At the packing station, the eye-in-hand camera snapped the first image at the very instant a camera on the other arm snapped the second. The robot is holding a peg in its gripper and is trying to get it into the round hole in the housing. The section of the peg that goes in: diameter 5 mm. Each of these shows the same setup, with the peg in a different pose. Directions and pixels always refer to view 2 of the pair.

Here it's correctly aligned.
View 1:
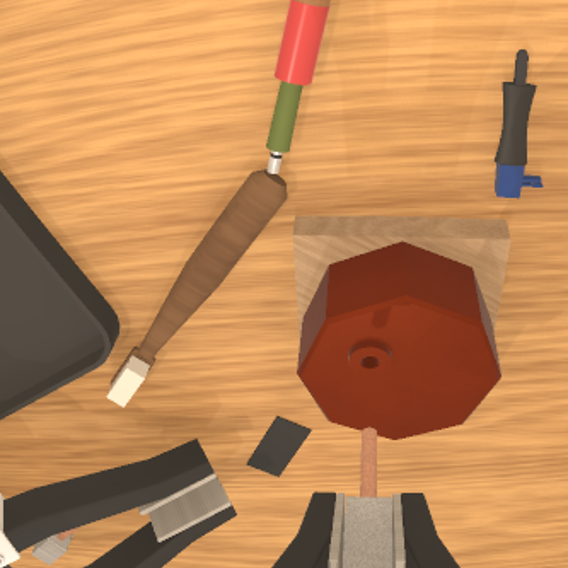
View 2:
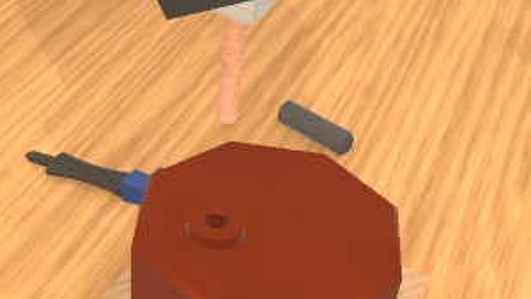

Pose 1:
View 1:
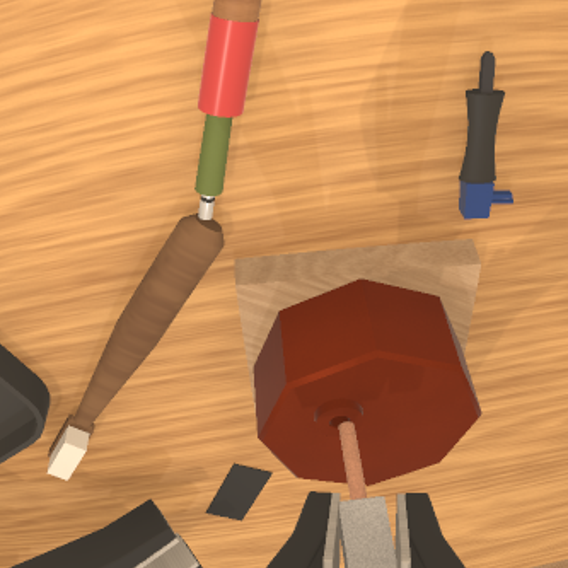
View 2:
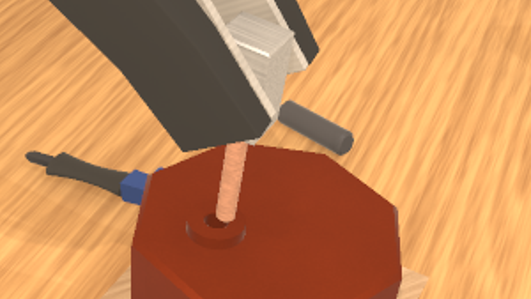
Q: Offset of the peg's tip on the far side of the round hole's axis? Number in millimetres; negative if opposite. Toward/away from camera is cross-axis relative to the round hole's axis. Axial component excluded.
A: 1.2
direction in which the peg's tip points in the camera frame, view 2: [-0.21, 0.67, 0.71]
